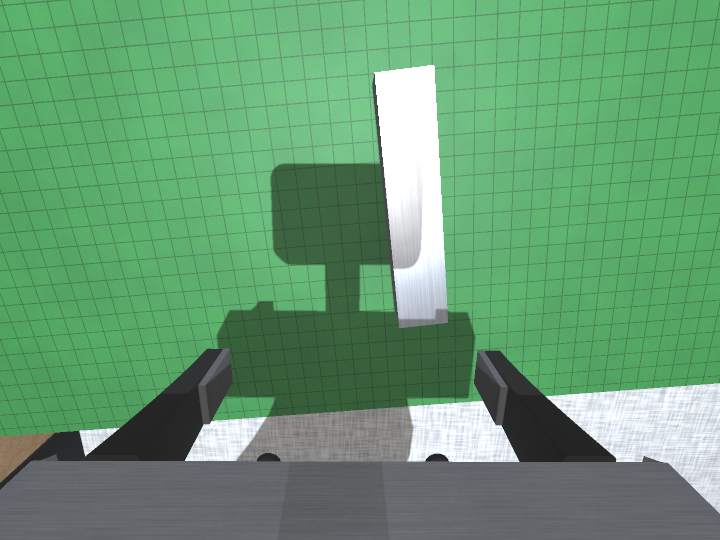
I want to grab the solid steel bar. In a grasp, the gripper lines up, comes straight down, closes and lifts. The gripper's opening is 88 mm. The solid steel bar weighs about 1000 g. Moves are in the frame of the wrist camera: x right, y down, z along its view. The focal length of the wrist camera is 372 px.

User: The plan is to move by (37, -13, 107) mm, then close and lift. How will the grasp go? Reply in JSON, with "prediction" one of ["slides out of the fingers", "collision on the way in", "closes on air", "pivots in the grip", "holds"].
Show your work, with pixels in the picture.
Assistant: Open fingertips: (345, 302) and (480, 303)
Their height above the table: 16 mm
Way in: clear.
The fingers overlap it by 14 mm from their tips.
Width at the pads: 31 mm
Once gripped, the pads press on it about 5° from head-on.
Weight: about 1000 g
Center of mass: (411, 206), 63 mm horizontally from the middle of where it's gripped
That's more twist than the pads can resist.
Answer: {"prediction": "pivots in the grip"}

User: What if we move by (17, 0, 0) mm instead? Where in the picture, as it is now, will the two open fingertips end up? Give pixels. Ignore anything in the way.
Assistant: (278, 365) and (521, 366)

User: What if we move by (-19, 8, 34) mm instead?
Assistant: (216, 363) and (410, 364)

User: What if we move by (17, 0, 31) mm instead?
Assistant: (294, 347) and (492, 348)

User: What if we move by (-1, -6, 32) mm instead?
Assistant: (253, 332) and (449, 333)
